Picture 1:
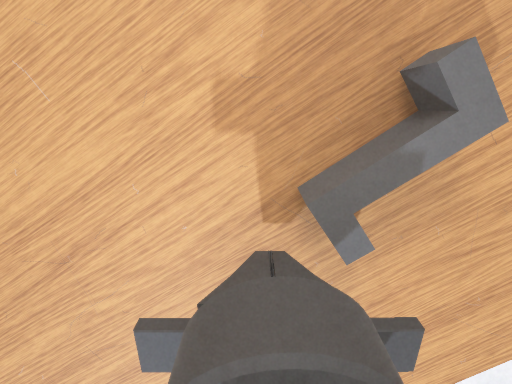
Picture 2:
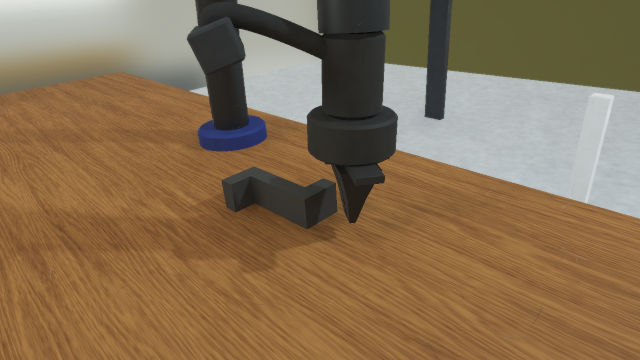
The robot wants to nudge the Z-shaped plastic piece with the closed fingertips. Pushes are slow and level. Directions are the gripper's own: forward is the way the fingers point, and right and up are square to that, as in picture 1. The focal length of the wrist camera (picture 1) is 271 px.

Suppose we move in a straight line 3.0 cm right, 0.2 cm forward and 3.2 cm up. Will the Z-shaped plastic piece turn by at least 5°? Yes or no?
No
